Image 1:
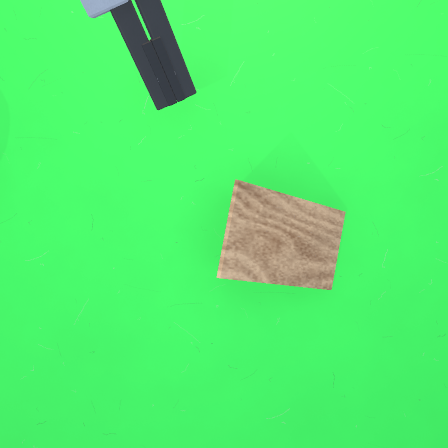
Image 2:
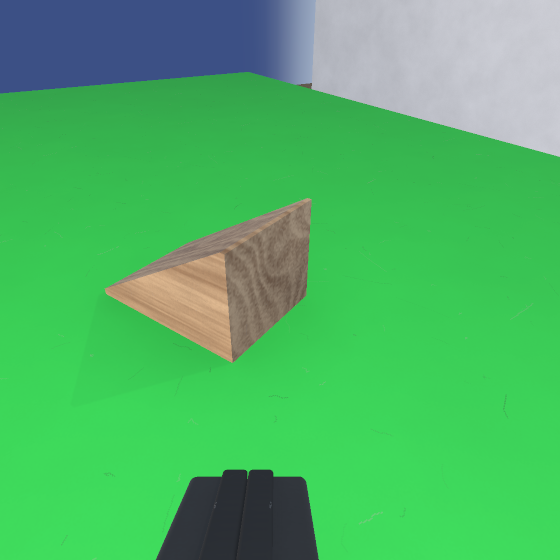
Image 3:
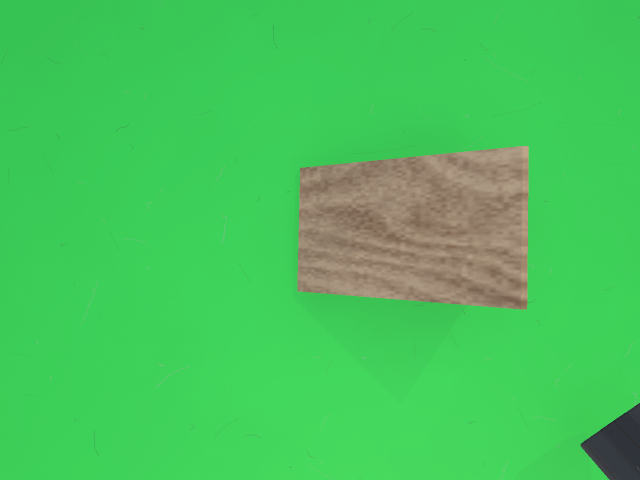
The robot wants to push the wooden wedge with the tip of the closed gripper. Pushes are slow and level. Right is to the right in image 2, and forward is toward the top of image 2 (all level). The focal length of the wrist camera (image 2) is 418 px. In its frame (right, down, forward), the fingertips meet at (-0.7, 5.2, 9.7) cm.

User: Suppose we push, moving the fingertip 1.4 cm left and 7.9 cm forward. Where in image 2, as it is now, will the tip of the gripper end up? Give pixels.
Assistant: (224, 297)

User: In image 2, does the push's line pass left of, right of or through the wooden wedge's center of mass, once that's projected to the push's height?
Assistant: Through it

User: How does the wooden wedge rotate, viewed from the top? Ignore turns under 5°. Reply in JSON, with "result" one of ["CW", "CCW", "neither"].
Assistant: {"result": "neither"}
